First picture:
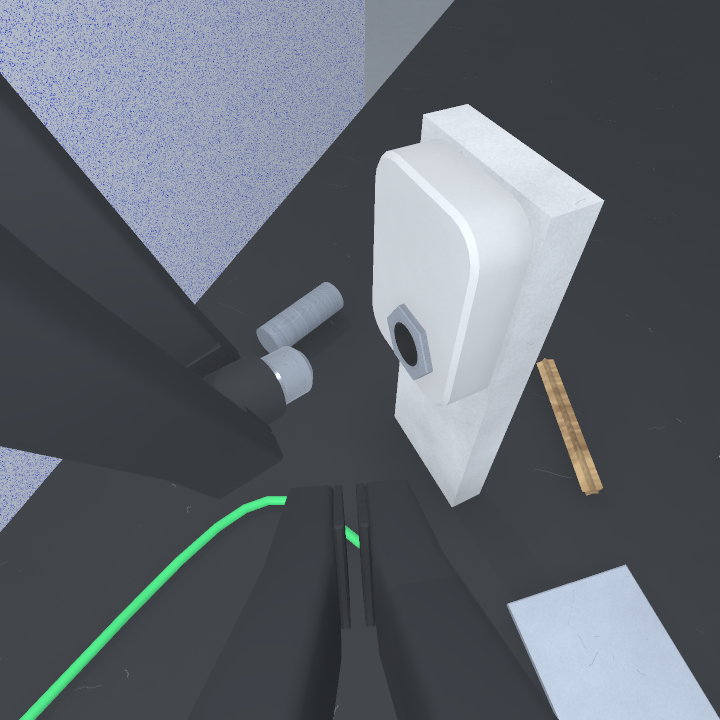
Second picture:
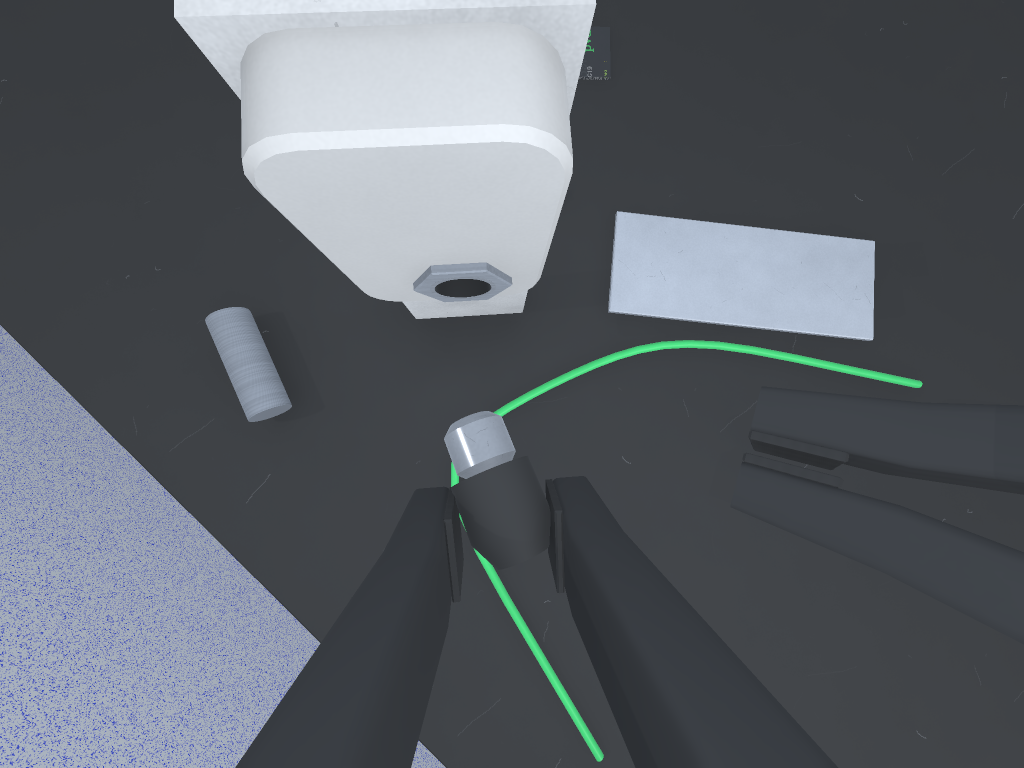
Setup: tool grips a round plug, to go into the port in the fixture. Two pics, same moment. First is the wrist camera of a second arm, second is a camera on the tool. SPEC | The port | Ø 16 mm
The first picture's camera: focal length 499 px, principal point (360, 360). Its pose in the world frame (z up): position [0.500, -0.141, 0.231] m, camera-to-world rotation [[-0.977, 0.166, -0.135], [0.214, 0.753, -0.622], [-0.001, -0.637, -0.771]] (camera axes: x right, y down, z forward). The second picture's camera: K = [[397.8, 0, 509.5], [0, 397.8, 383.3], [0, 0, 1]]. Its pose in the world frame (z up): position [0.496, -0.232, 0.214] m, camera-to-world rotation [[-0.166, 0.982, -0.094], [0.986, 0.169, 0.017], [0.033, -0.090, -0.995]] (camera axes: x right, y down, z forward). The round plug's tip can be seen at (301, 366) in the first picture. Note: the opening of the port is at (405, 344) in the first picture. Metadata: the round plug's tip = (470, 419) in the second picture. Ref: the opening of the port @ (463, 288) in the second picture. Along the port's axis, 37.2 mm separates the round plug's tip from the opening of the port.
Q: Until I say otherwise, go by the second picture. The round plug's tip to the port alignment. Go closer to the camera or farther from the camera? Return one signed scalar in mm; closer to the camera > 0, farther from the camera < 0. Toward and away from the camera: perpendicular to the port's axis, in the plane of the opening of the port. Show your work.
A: The second picture: tip at (470, 419), port at (463, 288)
The first picture: tip at (301, 366), port at (405, 344)
Let g be the gap along the axis, d the offset away from the second picture's camera, and s the offset to the right in the second picture
s ≈ -0.4 mm
In the second picture it looks 32.4 mm out along the axis: 0.95 g + 0.32 d = 32.4
In the first picture it looks -5.0 mm across the axis (down is positive): 0.54 d + 0.84 s = -5.0
Solving: g = 37.0 mm, d = -8.6 mm
Answer: -8.6
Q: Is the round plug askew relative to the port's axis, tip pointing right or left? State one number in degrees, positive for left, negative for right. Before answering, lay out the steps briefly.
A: Tip at (470, 419)
30 mm back along its center line: (515, 536)
If it were straight, that would be at (477, 541)
The difference has a component of 36.7 px right
At about 4.15 px/mm, that's 36.7 / 4.15 = 8.8 mm
Its back end leans asin(8.8 / 30) = 17° that way, so its tip points left
Answer: 17
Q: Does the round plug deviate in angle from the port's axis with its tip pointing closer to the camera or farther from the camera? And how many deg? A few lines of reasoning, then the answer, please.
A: If it were straight, the round plug would be seen about 90° from end-on
It's seen about 78° from end-on
Its back end leans 90 - 78 = 12° closer to the camera, so its tip points farther from the camera
Answer: 12° farther
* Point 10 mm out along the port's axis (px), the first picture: (379, 354)
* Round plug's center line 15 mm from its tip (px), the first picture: (261, 388)
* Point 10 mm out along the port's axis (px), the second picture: (465, 323)
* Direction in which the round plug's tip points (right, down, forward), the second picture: [-0.38, -0.89, 0.25]
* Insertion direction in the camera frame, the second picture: [-0.07, -0.99, 0.09]
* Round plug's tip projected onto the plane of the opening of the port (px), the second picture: (461, 277)
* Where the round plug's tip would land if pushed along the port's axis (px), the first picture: (407, 327)
